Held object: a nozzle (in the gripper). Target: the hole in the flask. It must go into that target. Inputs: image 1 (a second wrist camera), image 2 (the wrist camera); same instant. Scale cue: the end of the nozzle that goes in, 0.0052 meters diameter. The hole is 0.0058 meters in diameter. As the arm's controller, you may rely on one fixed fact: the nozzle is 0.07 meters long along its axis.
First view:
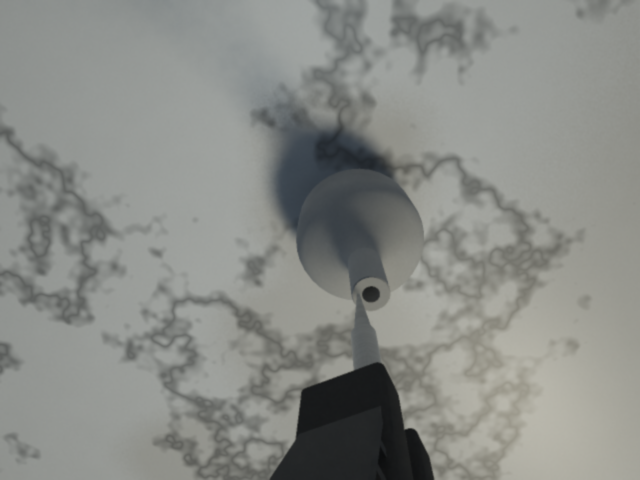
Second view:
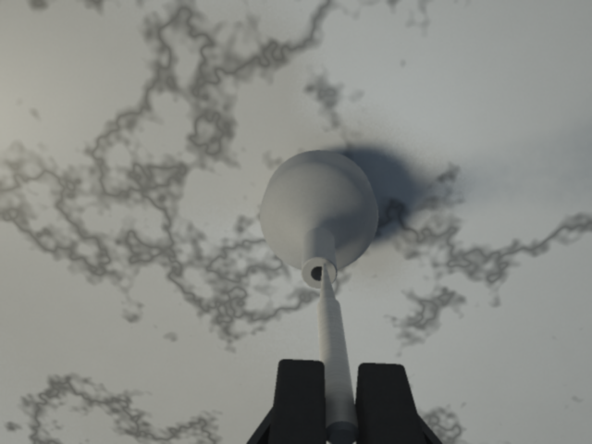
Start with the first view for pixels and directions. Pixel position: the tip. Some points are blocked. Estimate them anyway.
(358, 295)
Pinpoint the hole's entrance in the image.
(371, 294)
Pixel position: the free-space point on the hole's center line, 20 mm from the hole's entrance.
(377, 326)
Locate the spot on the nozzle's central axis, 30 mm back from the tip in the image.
(364, 343)
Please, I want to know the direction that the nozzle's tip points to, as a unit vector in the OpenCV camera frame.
[0.02, -0.30, 0.95]
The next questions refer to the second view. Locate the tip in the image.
(324, 264)
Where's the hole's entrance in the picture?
(319, 273)
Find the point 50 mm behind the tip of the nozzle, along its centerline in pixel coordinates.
(334, 366)
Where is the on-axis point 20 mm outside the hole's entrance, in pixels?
(319, 306)
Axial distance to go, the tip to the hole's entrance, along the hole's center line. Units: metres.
0.000 m
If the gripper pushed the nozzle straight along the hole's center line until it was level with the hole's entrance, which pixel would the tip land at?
(324, 264)
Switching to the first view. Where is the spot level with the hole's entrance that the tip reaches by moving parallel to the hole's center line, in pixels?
(358, 294)
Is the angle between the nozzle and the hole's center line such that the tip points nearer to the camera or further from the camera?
further
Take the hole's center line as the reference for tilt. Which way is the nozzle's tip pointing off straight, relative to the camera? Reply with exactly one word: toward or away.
away
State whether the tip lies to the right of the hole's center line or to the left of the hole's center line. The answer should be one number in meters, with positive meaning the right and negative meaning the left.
-0.004
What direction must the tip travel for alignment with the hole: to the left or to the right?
right
